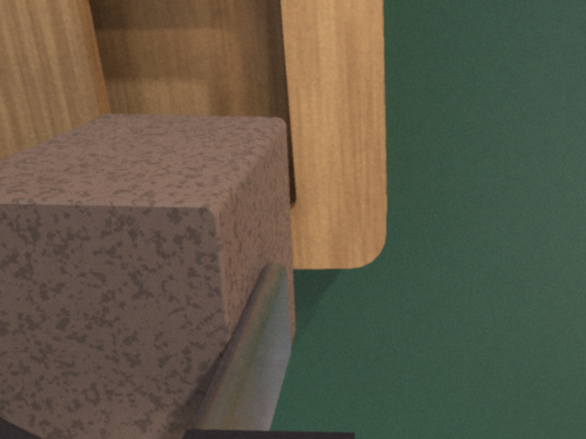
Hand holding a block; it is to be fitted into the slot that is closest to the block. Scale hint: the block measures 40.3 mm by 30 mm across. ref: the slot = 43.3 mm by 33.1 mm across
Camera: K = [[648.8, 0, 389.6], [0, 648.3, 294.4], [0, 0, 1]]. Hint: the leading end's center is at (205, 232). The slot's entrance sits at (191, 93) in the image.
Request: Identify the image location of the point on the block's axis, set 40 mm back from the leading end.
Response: (120, 346)
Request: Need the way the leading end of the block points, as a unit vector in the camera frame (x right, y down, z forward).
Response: [-0.01, -0.43, 0.91]
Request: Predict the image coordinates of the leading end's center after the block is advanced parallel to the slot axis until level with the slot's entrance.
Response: (216, 217)
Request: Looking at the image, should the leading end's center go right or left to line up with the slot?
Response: left
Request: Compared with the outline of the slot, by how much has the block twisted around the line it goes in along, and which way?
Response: Clockwise, 2°.
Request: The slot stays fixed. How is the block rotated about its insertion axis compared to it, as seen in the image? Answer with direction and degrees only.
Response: clockwise 2 degrees
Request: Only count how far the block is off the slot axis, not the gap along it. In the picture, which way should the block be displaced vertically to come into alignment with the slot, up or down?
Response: Up
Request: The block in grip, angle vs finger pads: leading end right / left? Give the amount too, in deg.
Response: left, 1 degree
